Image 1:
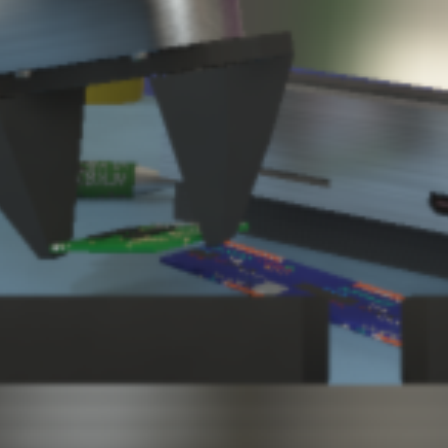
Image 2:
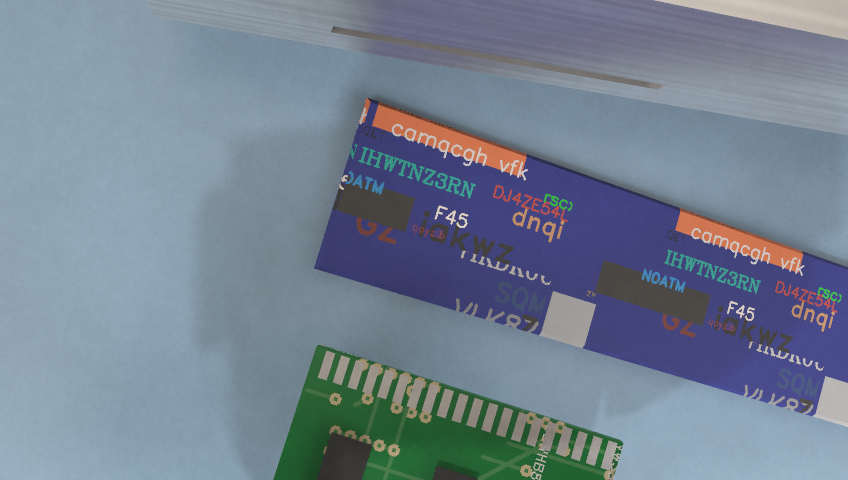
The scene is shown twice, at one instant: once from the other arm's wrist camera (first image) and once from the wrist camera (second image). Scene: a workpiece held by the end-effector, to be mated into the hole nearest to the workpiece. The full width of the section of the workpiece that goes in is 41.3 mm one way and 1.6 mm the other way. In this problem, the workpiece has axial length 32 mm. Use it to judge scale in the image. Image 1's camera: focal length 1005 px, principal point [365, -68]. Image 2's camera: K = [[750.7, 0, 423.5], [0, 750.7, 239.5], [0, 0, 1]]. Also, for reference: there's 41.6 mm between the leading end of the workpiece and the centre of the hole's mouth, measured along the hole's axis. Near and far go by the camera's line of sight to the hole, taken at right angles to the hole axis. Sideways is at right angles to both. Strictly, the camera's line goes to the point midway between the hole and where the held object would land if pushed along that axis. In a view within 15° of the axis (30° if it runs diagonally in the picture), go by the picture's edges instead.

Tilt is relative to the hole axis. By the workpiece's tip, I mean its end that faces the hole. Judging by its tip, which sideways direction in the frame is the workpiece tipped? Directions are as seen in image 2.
Right

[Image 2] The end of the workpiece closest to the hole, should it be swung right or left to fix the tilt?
It should be swung left.

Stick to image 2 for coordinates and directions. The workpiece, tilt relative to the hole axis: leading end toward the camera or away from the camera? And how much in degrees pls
Away, 3.7°

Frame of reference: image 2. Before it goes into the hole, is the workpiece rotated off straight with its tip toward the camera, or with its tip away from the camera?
It's rotated with its tip away from the camera.

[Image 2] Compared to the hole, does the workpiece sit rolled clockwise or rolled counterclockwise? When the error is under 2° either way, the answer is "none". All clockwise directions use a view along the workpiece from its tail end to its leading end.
Counterclockwise

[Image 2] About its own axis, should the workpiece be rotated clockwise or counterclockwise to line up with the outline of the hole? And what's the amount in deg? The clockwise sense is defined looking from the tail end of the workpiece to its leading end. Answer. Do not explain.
Clockwise, 13.0°

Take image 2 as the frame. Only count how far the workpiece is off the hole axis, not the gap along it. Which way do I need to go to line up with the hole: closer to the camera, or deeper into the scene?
Closer to the camera.

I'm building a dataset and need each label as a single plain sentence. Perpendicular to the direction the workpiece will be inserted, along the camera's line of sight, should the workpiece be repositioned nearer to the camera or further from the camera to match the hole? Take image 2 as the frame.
It should be repositioned nearer to the camera.

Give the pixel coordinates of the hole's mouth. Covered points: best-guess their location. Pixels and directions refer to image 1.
[269, 172]

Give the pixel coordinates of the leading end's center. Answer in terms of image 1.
[194, 226]

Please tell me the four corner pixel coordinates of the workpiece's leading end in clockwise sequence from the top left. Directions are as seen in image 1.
[144, 224], [248, 222], [248, 229], [144, 230]

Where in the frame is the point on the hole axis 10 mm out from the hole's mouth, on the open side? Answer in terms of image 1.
[251, 178]

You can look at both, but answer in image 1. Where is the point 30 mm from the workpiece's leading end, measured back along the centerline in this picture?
[103, 248]

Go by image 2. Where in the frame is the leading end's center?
[469, 392]

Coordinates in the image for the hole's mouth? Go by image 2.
[505, 59]

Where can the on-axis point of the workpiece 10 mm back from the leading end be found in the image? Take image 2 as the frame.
[446, 467]

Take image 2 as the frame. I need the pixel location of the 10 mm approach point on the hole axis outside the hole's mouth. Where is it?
[496, 141]

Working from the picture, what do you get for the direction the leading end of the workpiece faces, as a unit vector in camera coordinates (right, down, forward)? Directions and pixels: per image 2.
[0.30, -0.95, 0.07]

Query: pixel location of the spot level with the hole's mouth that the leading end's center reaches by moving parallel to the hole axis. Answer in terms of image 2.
[503, 75]

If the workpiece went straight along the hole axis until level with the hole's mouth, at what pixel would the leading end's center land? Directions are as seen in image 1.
[274, 197]
